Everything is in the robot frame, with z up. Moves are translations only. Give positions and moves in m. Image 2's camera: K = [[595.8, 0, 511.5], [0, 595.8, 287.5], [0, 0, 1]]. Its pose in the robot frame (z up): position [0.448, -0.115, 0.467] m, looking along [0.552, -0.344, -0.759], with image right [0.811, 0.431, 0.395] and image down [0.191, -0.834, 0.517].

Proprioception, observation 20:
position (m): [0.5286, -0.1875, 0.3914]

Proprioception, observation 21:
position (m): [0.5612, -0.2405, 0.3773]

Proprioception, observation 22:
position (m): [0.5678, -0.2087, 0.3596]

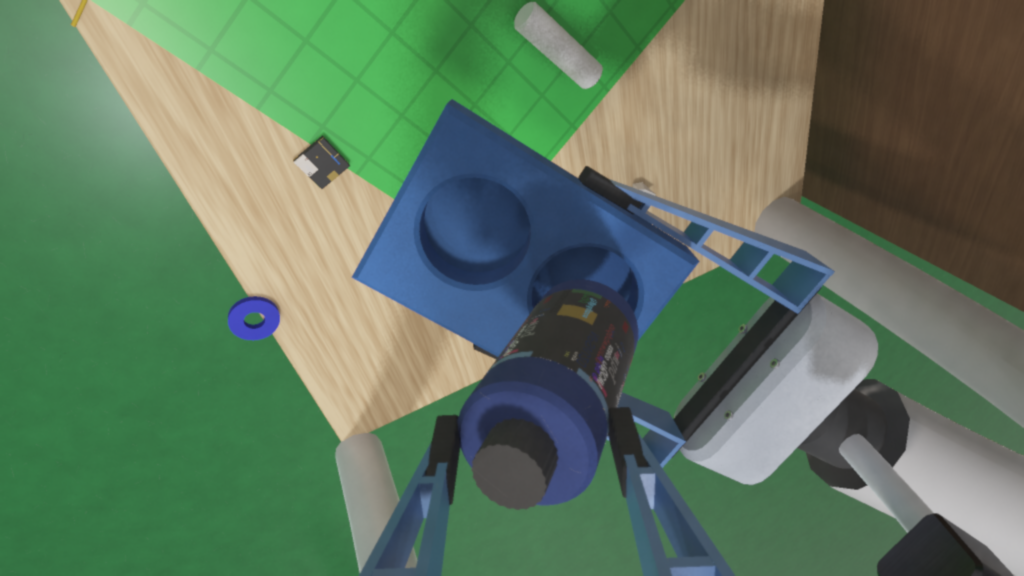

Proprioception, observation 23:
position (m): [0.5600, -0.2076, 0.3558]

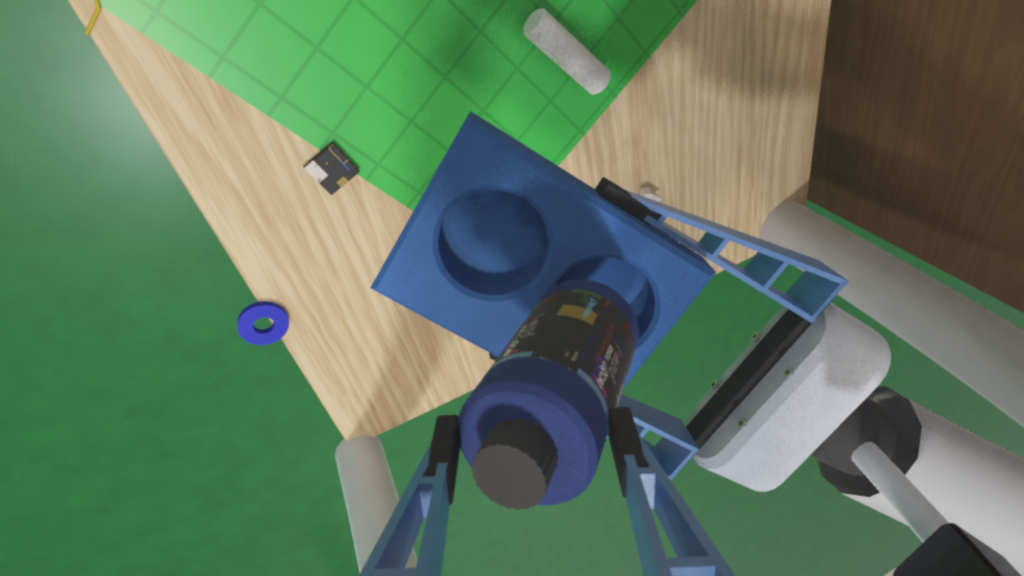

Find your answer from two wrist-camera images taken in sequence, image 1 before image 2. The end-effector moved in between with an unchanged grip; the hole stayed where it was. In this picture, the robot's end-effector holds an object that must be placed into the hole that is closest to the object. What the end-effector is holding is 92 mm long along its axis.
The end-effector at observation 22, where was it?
[0.5678, -0.2087, 0.3596]
